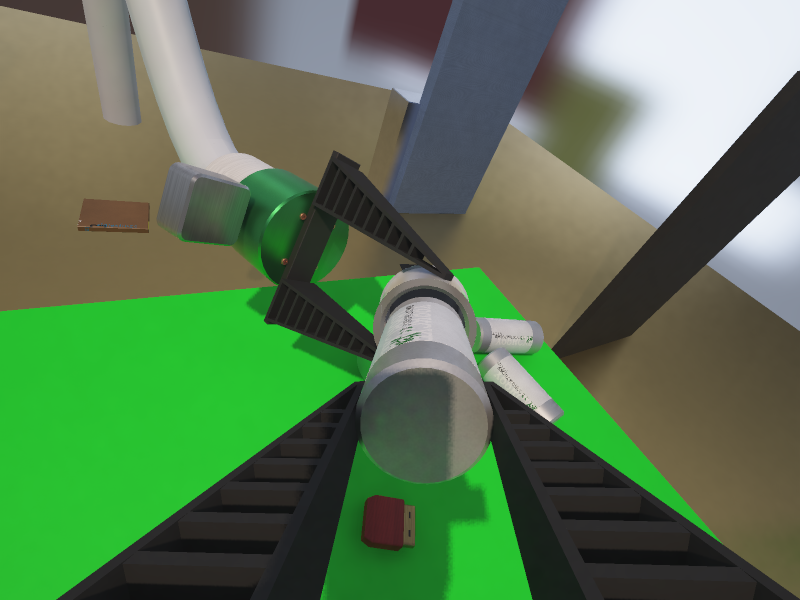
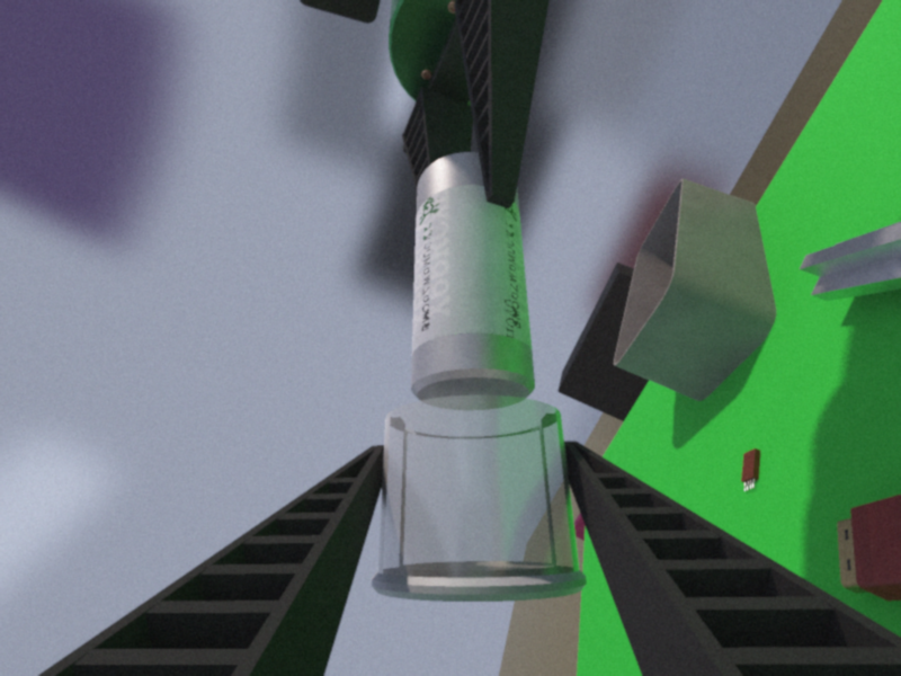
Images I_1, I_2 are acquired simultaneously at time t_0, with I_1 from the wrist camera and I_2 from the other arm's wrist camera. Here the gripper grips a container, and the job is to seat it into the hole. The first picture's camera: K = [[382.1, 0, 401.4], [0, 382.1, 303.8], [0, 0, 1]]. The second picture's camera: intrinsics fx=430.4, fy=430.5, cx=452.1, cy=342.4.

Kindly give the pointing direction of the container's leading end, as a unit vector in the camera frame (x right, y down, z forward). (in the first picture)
[0.06, -0.22, 0.97]
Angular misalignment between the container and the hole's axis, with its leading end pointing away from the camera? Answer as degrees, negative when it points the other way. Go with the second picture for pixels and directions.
0
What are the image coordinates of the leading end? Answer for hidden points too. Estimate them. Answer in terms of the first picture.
(424, 334)
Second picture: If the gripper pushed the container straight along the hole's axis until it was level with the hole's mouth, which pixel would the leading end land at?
(473, 420)
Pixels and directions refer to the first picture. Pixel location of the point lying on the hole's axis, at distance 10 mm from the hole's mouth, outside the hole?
(424, 335)
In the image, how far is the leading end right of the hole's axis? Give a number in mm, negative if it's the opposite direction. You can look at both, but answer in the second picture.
0.4
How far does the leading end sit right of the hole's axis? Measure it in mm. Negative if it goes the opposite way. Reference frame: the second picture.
0.4
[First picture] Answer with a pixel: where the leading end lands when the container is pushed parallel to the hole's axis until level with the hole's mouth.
(424, 330)
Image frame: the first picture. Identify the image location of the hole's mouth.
(424, 329)
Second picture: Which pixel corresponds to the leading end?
(473, 395)
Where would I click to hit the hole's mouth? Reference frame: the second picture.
(472, 421)
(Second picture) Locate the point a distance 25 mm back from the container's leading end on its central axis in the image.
(470, 327)
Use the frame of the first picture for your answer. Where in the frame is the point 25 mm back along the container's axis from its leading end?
(424, 351)
